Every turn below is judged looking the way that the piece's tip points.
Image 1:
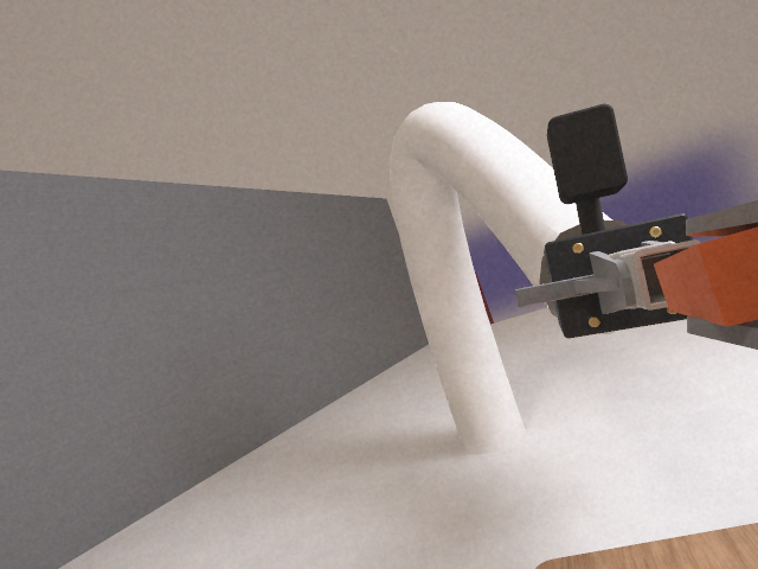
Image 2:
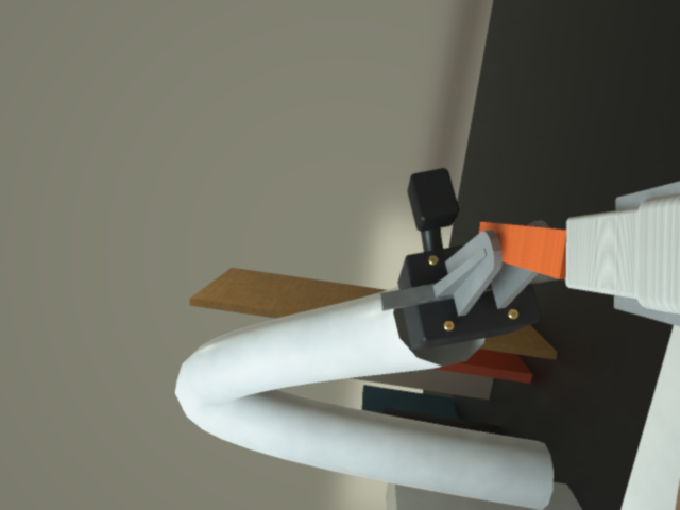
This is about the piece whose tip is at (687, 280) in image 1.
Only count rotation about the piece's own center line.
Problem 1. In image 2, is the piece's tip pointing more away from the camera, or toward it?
Toward
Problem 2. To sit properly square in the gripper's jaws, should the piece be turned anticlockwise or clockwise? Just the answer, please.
Clockwise
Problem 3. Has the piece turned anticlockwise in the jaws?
Yes
